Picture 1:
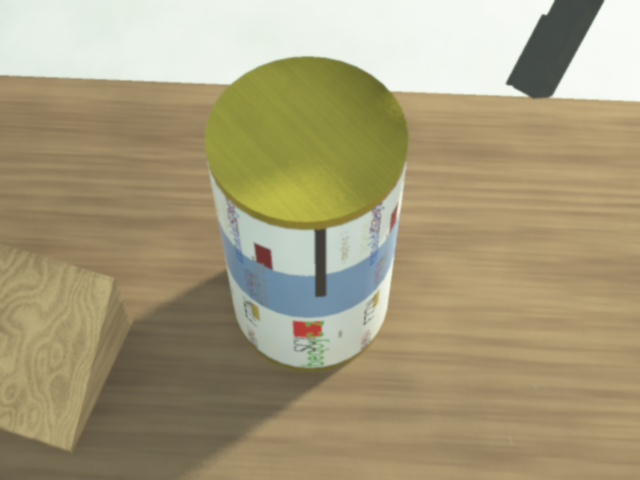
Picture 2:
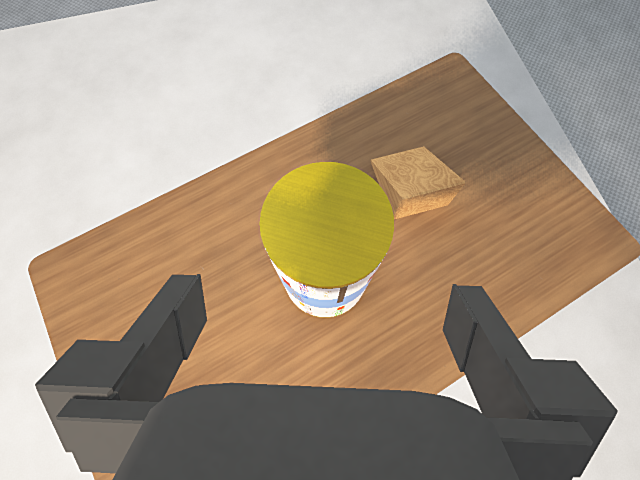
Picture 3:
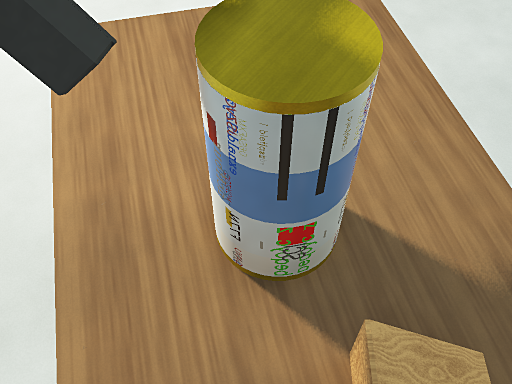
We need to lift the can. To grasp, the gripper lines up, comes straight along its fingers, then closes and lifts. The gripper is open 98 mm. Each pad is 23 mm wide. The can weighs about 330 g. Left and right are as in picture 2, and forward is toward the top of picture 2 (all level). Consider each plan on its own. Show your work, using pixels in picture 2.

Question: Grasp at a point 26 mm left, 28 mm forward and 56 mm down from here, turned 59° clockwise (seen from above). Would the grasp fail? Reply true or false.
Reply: Open fingertips: (245, 202) and (320, 346)
Their height above the table: 83 mm
Way in: clear.
The fingers overlap it by 15 mm from their tips.
They meet a corner or a slope.
That's too steep for friction to hold.
Answer: true

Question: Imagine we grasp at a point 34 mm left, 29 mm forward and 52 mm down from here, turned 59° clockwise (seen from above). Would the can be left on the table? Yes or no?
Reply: Open fingertips: (230, 197) and (305, 344)
Their height above the table: 88 mm
Way in: clear.
The fingers overlap it by 5 mm from their tips.
They meet a corner or a slope.
That's too steep for friction to hold.
Answer: Yes

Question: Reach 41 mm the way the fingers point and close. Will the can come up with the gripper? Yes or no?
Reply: Open fingertips: (230, 250) and (423, 258)
Their height above the table: 110 mm
Way in: clear.
The fingers overlap it by 21 mm from their tips.
Width at the pads: 64 mm
Once gripped, the pads press on it about 10° from head-on.
Weight: about 330 g
Center of mass: (325, 255)
The pads can hold that.
Answer: Yes

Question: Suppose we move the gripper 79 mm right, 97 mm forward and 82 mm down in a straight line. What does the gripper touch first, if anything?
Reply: Path of the gripper's tip: (324, 302) to (434, 184)
Height above the table: 139 mm to 57 mm
After 39 mm, a finger hits the can at (264, 244).
Answer: The can

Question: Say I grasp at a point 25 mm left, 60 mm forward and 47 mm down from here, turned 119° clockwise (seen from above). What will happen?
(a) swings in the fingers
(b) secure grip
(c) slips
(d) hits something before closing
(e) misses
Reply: Open fingertips: (232, 283) and (324, 151)
Their height above the table: 92 mm
Way in: clear.
The fingers overlap it by 14 mm from their tips.
They meet a corner or a slope.
That's too steep for friction to hold.
Answer: c

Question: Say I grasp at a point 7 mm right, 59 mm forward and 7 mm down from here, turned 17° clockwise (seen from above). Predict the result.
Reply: Open fingertips: (244, 151) and (440, 212)
Their height above the table: 133 mm
Way in: clear.
Between the pads: nothing. They close 4 mm to the side of it.
Answer: The fingers miss it, and close on air.
